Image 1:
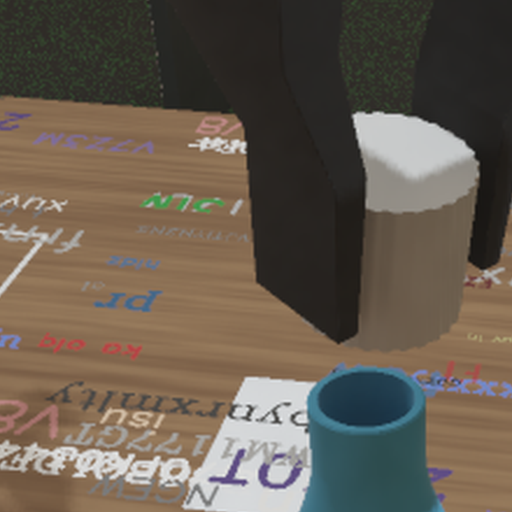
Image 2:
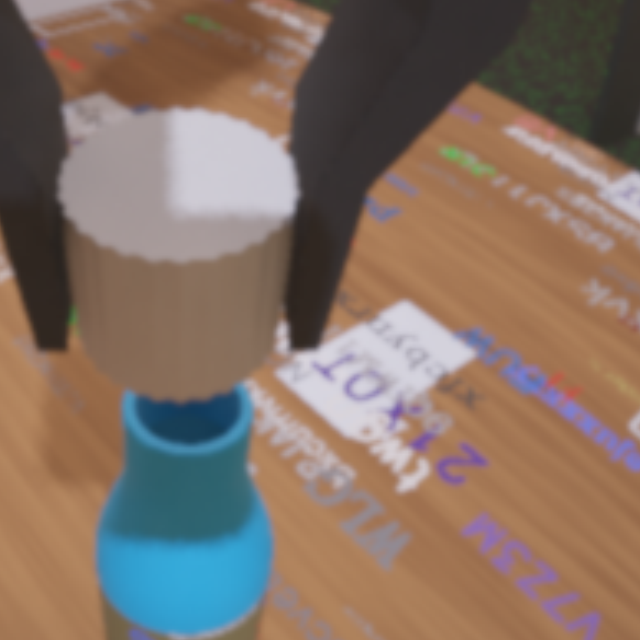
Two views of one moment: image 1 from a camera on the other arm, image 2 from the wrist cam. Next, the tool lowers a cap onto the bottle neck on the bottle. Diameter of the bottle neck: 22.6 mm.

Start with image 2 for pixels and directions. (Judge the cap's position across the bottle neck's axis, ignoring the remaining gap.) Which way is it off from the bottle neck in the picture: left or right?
Left
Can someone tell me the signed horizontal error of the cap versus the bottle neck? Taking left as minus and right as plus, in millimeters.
-1.9 mm
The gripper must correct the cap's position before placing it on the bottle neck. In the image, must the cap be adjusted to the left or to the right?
To the right
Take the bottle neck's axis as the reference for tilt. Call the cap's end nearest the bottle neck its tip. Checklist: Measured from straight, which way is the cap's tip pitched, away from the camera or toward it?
The tip is pitched 8° away from the camera.
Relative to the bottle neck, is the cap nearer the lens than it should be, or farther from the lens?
Nearer
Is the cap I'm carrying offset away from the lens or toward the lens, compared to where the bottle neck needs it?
It's offset toward the lens.
